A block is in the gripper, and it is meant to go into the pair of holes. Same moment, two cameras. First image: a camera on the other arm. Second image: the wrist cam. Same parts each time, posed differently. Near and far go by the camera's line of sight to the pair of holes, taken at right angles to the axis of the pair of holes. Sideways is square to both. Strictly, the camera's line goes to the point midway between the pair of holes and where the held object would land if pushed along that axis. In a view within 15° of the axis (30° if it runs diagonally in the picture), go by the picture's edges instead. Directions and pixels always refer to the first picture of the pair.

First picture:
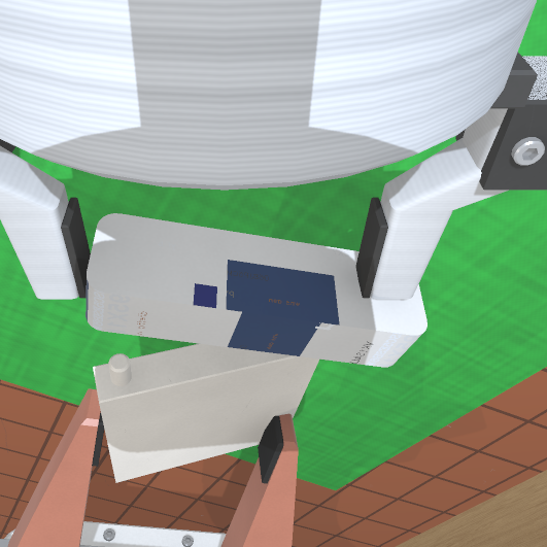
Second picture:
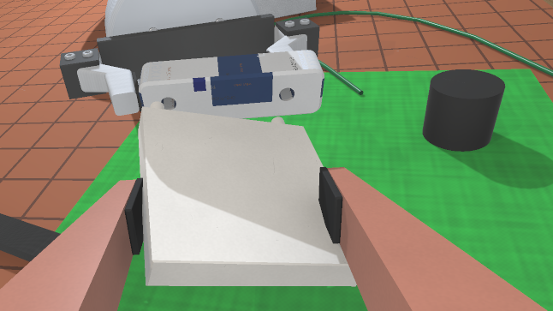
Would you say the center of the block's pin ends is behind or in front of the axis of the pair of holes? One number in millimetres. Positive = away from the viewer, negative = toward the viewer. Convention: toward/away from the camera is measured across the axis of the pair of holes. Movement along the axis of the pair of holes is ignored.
-2.5

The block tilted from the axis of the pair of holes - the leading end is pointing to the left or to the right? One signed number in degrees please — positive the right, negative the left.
-7

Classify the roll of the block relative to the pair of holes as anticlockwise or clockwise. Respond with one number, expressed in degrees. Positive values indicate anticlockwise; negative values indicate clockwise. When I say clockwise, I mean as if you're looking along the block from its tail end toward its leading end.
-18

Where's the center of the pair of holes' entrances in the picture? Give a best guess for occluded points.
[239, 313]

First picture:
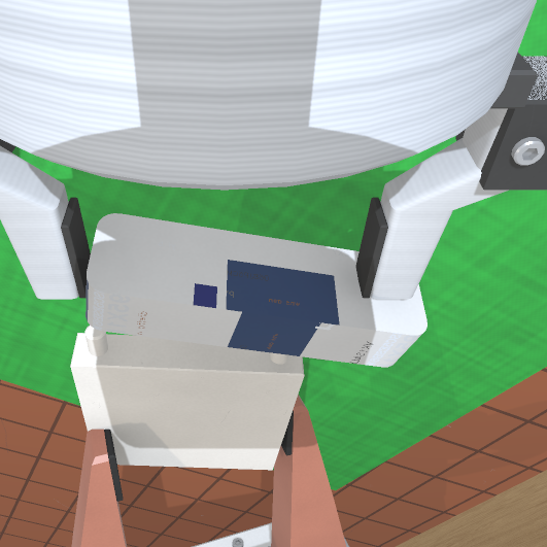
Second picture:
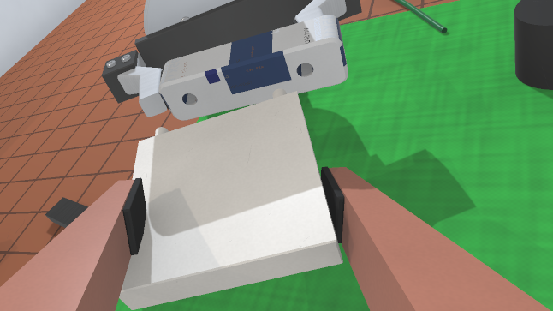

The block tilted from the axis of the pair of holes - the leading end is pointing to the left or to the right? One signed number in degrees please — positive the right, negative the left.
-9

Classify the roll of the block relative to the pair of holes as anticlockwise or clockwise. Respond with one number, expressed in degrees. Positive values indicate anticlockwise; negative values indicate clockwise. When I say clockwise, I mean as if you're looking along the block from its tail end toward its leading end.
-1

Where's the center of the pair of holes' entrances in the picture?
[239, 313]

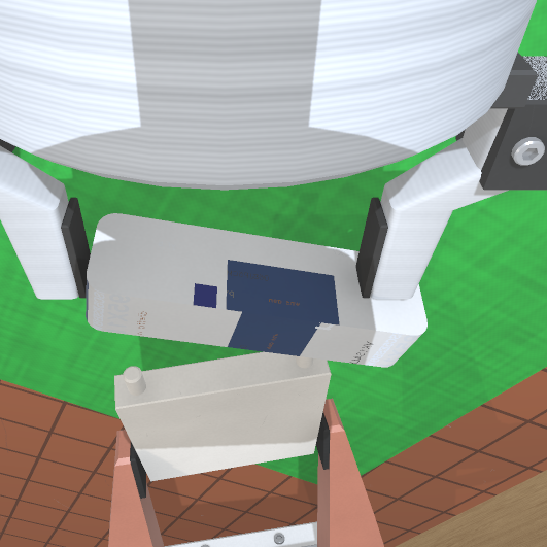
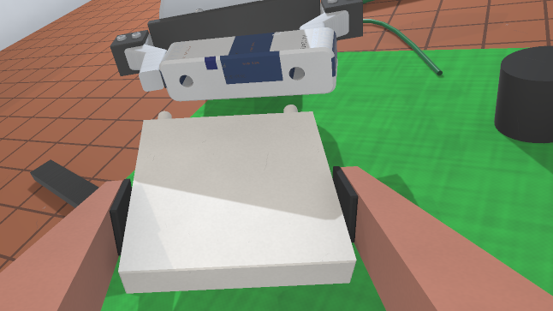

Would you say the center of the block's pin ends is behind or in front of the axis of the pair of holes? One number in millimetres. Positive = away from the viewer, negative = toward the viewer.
0.0

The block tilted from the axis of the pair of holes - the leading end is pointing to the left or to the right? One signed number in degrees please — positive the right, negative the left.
-14

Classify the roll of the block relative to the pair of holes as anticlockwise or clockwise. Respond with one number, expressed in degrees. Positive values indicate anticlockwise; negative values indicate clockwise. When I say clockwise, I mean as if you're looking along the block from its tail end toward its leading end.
-10

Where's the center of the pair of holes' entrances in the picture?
[239, 313]

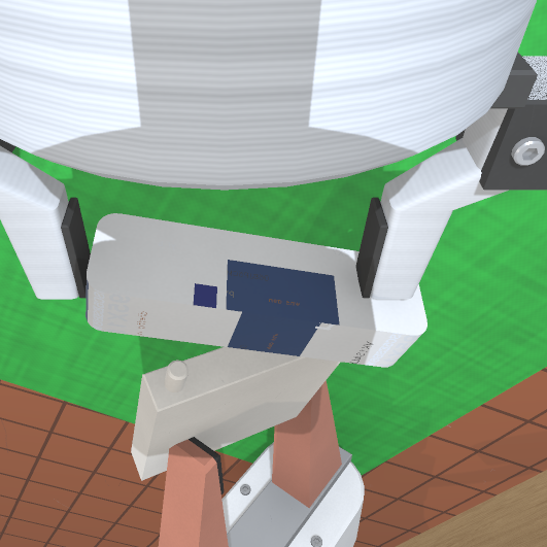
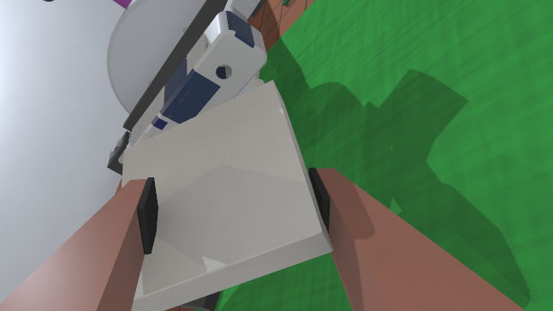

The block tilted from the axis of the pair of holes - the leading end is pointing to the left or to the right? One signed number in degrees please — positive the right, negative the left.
0

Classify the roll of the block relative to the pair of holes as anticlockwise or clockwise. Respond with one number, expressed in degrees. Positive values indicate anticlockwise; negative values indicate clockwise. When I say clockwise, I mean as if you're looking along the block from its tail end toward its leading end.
-27

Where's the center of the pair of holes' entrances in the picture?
[239, 313]

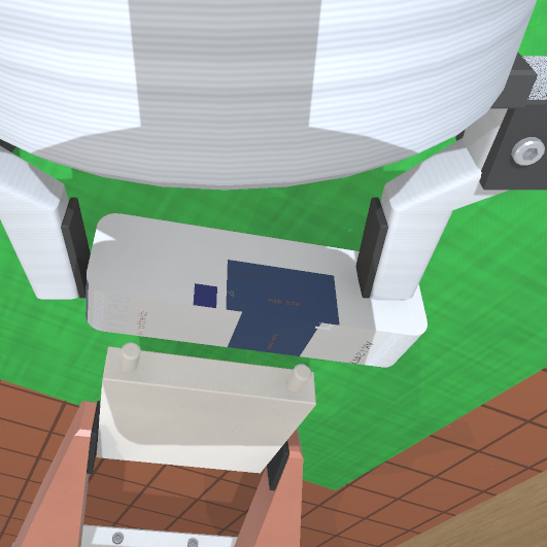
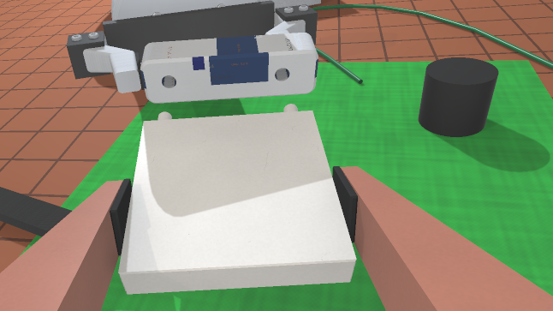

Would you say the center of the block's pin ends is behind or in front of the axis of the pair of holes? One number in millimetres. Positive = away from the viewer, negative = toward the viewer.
0.0

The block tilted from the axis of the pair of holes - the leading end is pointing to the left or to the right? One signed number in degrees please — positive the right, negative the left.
0

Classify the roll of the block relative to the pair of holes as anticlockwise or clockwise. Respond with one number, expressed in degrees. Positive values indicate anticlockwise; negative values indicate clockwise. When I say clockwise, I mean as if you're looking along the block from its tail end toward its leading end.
0

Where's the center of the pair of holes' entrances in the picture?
[239, 313]
